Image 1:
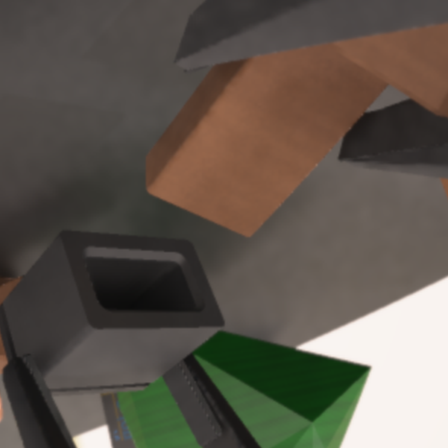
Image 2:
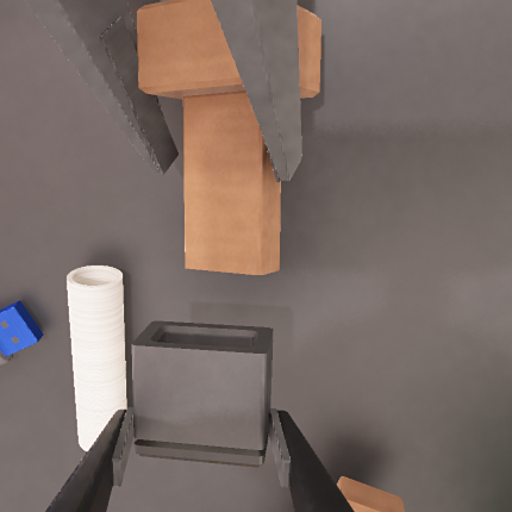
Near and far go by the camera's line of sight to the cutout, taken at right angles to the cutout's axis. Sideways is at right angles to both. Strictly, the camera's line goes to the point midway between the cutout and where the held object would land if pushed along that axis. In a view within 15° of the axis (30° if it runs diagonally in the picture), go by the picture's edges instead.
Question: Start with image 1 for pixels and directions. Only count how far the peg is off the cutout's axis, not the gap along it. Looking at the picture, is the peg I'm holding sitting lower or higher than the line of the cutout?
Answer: higher

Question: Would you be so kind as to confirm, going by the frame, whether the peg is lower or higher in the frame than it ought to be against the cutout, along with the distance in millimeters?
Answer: Higher, 3 mm

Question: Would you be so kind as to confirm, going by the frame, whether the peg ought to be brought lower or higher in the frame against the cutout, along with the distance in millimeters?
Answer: Lower, 3 mm

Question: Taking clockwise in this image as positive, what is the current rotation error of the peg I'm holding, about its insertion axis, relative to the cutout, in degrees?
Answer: +23.7°

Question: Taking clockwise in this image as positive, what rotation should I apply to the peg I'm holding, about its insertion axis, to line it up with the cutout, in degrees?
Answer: -23.7°

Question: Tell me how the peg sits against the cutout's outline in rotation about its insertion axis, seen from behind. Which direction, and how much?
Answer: Clockwise, 23.7 degrees

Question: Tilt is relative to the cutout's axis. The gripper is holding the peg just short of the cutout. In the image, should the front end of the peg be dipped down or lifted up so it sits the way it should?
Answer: up

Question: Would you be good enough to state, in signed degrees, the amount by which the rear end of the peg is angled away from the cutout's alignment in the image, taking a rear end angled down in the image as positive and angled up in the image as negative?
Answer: -3.4°

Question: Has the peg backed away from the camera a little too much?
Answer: Yes

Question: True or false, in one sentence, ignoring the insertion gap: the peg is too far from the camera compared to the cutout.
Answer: True, it is too far from the camera.

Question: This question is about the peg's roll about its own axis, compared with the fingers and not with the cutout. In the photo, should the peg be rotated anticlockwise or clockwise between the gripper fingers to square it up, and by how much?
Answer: It should be rotated 2.0° anticlockwise between the fingers.
